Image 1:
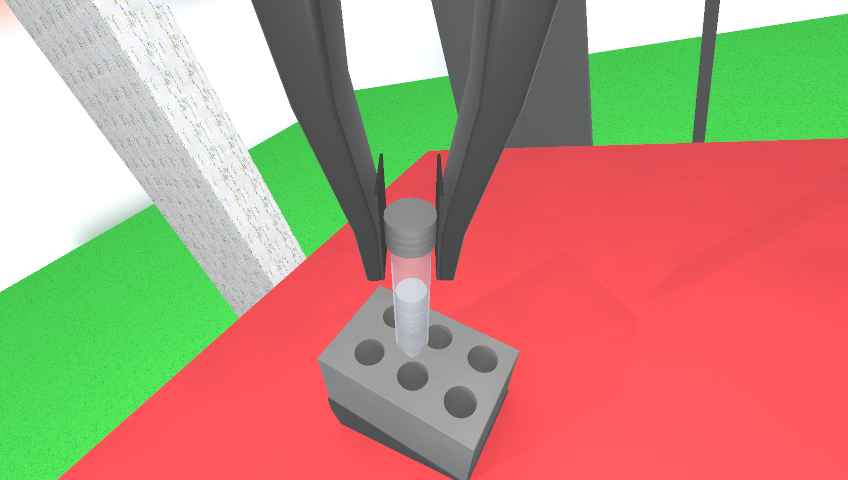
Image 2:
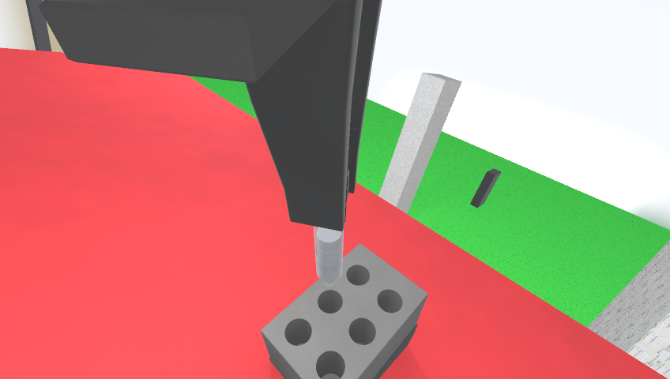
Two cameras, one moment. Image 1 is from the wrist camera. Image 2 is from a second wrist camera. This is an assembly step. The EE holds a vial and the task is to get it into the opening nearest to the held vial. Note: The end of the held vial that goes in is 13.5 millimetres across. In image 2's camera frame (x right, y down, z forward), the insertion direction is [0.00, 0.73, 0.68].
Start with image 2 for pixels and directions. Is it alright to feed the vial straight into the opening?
Yes. It's lined up and straight, so guide it straight in.
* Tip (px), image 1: [412, 354]
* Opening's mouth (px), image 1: [412, 375]
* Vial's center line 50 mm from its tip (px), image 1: [411, 278]
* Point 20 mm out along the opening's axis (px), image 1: [412, 353]
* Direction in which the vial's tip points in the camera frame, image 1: [-0.01, 0.72, 0.69]
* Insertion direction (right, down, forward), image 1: [-0.01, 0.73, 0.69]
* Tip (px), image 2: [329, 283]
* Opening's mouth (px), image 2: [330, 301]
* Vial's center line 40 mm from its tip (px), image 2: [328, 238]
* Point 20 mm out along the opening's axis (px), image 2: [330, 283]
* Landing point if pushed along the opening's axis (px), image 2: [329, 301]
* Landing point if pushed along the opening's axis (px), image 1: [412, 376]
